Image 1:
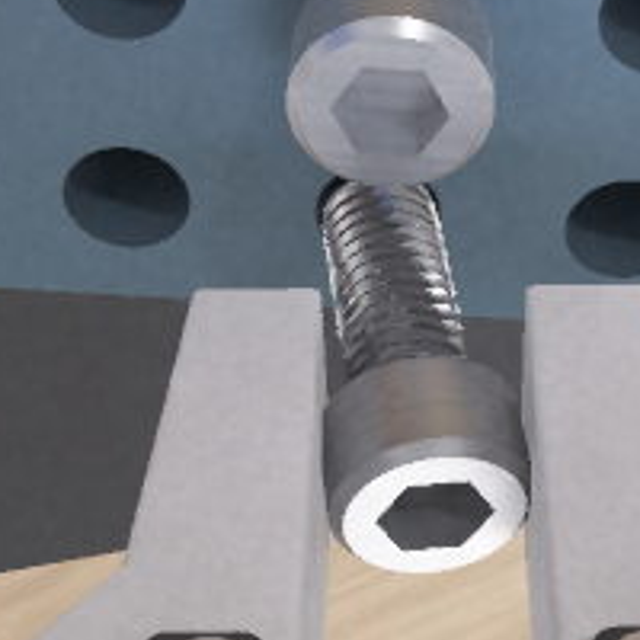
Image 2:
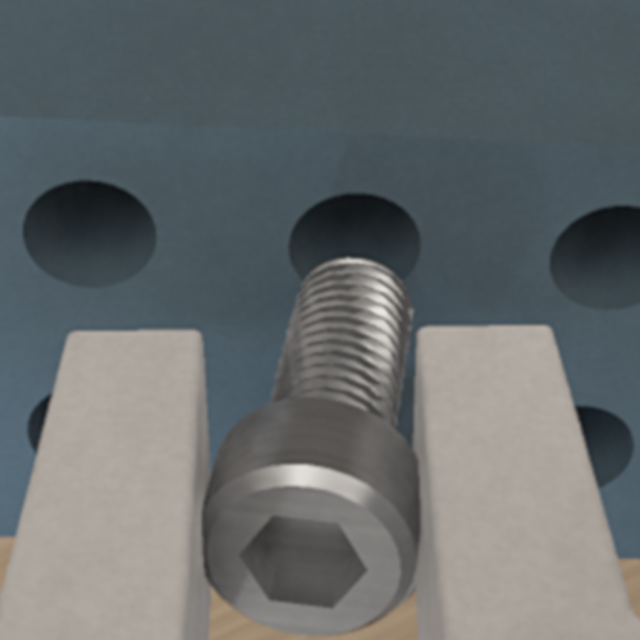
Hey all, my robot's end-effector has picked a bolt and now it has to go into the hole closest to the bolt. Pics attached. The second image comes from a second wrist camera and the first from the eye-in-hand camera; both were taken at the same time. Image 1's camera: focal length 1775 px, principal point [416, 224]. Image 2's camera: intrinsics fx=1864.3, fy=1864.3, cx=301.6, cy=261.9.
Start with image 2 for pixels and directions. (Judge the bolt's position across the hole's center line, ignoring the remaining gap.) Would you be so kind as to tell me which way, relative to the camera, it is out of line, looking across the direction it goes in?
Away from the camera
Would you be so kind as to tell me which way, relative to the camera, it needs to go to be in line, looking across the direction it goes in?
Toward the camera
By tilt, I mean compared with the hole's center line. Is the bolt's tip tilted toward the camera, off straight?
No.
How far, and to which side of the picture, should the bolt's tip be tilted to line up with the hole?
8° to the left
